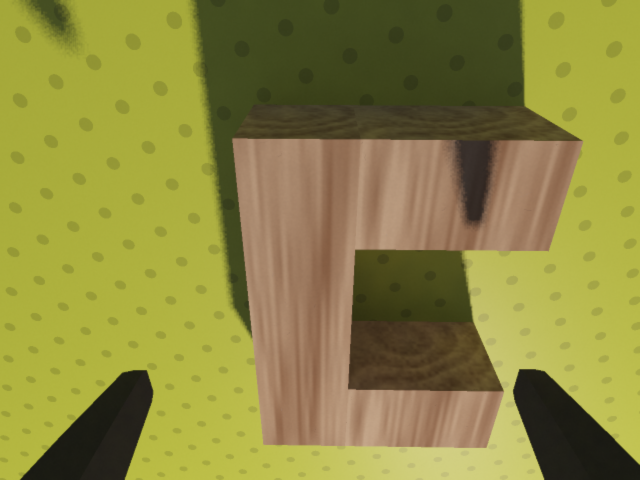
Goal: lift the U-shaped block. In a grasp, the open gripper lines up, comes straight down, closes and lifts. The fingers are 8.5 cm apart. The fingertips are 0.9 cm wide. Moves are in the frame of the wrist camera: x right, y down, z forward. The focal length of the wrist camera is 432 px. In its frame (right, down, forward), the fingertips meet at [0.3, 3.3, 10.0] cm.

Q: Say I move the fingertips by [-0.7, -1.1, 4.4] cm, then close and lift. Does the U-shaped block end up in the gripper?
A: Yes.
